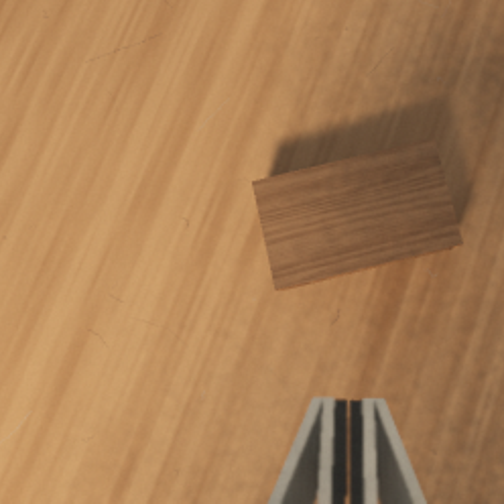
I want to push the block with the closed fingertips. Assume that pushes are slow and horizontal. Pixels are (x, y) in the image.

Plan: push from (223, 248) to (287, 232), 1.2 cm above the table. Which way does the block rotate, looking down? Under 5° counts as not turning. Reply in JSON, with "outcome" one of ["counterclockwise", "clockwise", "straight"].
{"outcome": "straight"}

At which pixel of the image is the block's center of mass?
(355, 216)
